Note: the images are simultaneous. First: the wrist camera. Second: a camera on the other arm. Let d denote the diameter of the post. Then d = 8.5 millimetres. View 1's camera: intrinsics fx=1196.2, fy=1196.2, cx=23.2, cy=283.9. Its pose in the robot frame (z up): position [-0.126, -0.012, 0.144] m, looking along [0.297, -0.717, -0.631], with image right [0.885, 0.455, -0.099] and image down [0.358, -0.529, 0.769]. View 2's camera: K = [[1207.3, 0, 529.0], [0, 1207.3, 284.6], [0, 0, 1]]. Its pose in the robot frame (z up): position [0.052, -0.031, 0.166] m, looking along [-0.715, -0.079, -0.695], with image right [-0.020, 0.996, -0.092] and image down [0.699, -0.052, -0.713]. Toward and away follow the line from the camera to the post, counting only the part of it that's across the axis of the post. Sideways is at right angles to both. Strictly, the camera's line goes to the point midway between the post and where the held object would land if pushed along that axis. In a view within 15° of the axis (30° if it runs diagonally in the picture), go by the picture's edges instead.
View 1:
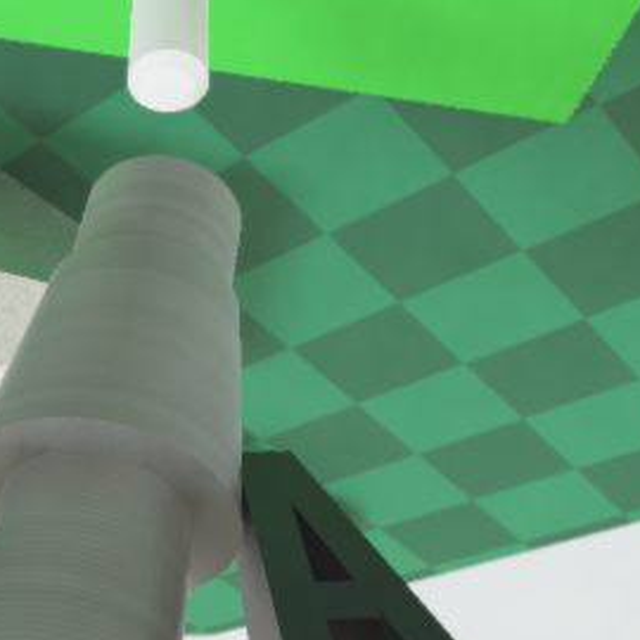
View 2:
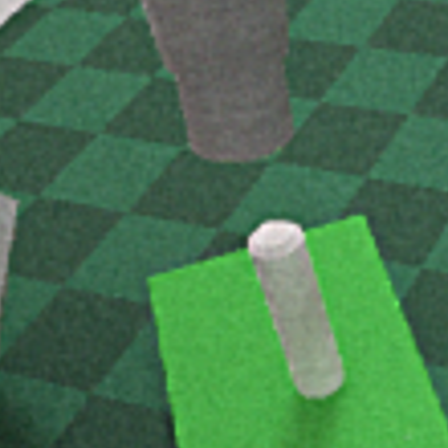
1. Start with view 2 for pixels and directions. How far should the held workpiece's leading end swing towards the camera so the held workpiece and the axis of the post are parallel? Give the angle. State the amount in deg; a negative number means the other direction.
-8.1
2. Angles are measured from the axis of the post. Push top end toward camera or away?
toward
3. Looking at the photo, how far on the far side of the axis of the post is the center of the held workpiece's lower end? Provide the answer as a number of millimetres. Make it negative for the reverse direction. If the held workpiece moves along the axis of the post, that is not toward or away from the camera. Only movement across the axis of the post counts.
0.0
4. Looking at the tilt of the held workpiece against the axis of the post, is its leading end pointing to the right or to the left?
left
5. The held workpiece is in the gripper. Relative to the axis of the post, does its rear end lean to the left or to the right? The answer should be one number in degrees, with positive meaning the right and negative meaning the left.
6.2
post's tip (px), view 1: (167, 89)
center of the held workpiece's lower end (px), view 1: (163, 215)
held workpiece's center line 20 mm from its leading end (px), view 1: (129, 368)
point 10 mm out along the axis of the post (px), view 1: (165, 157)
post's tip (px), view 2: (273, 233)
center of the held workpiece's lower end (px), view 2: (243, 138)
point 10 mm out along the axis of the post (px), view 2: (256, 182)
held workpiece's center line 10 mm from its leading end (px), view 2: (230, 72)
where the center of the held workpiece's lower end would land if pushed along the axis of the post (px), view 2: (273, 233)
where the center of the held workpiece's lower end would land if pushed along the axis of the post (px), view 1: (167, 88)
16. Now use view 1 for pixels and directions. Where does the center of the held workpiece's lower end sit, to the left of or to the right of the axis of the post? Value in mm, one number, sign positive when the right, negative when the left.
0.0
